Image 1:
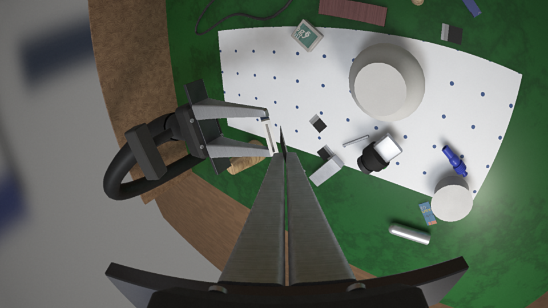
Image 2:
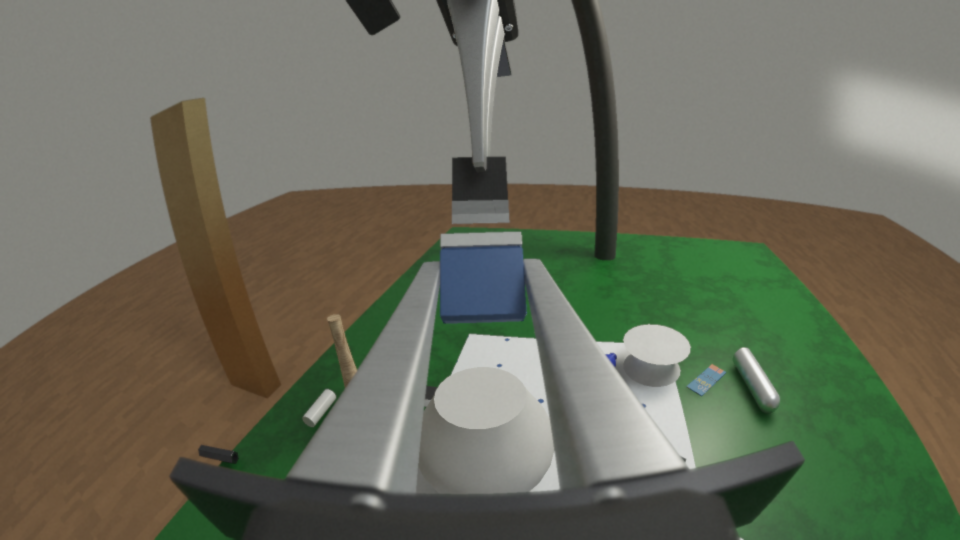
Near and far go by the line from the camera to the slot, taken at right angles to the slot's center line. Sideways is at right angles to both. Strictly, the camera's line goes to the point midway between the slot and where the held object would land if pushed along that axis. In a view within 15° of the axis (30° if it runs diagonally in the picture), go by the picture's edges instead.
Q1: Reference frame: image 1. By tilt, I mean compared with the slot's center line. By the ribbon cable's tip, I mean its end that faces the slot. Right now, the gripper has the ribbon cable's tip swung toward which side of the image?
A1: Right
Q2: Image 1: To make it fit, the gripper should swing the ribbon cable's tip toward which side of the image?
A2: Left
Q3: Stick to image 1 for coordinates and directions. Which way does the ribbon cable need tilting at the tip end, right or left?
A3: Left
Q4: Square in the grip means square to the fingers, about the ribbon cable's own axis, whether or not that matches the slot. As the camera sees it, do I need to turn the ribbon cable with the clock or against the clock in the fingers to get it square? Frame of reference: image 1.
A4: with
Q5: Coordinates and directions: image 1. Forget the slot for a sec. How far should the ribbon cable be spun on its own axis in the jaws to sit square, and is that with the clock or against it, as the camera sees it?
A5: 12 degrees with the clock
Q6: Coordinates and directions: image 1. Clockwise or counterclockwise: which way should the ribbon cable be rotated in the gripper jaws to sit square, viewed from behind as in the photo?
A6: Clockwise
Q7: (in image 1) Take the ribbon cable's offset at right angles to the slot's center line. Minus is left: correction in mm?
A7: -9.6 mm
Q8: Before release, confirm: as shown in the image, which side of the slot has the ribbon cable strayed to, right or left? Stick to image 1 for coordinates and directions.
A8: Right
